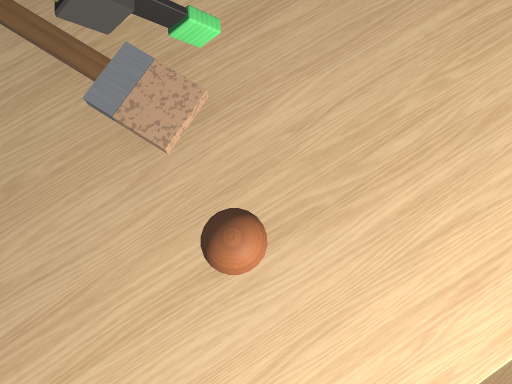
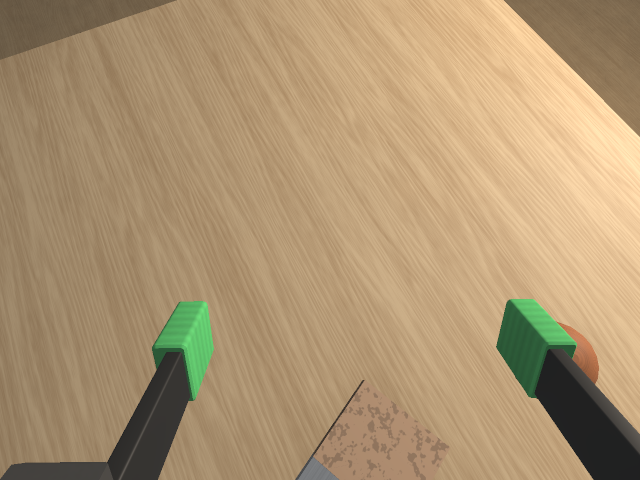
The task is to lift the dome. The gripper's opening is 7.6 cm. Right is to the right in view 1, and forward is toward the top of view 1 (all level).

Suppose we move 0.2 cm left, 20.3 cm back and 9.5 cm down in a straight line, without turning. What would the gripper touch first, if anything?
Nothing
